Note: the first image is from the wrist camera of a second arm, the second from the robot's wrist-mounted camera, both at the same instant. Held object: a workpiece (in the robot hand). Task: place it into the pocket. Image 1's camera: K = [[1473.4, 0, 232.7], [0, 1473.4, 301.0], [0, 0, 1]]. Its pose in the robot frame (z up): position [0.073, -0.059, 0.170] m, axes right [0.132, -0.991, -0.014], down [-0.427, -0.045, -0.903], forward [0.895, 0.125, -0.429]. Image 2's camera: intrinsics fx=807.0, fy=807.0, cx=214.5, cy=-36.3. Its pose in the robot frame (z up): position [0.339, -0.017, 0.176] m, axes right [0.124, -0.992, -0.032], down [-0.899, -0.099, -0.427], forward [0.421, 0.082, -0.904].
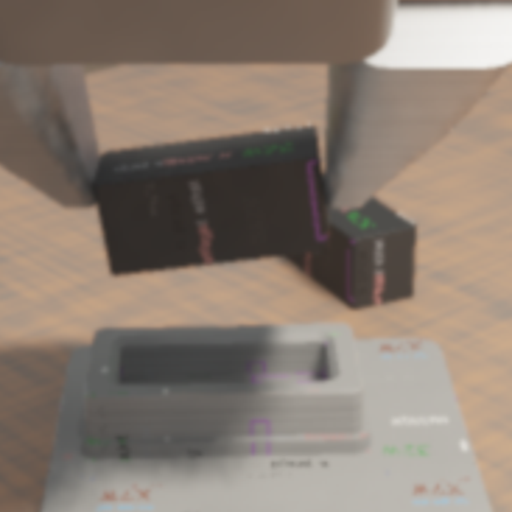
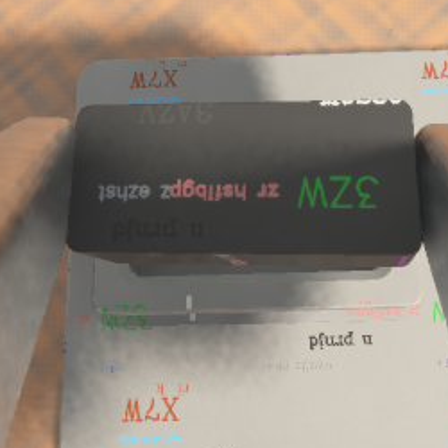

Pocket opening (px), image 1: [223, 357]
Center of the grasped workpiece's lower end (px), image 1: [221, 244]
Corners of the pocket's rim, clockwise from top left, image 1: [119, 338], [325, 334], [332, 377], [114, 381]
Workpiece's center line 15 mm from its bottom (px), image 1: [210, 180]
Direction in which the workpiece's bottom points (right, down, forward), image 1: [0.14, 0.89, 0.44]
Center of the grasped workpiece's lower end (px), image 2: [256, 197]
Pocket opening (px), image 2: [253, 214]
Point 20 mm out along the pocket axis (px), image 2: [255, 197]
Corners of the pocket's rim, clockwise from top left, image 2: [130, 163], [373, 156], [385, 269], [127, 276]
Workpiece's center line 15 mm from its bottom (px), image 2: [244, 182]
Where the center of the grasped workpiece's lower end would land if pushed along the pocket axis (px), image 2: [254, 222]
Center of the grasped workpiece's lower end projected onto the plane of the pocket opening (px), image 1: [223, 360]
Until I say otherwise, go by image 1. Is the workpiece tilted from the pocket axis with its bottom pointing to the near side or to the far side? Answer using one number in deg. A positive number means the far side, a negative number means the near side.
1
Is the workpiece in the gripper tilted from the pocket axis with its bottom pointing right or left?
Right
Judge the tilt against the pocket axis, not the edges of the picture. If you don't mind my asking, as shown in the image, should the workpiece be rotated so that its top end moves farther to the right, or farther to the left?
Its top end should move 7° farther to the right.
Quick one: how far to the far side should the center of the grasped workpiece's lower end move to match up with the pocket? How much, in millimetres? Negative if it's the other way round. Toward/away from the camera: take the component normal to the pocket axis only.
1.4
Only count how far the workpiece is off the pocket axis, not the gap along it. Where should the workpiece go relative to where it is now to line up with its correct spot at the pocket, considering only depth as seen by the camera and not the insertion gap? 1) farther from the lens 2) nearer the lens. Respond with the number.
1
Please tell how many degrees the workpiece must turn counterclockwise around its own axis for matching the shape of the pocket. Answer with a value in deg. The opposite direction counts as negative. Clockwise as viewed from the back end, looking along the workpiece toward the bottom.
3
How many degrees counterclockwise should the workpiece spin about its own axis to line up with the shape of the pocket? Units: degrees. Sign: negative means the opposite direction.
3
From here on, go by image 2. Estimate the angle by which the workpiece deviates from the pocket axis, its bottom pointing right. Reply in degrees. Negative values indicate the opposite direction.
7
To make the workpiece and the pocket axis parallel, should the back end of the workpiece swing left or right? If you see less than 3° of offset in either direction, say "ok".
Right
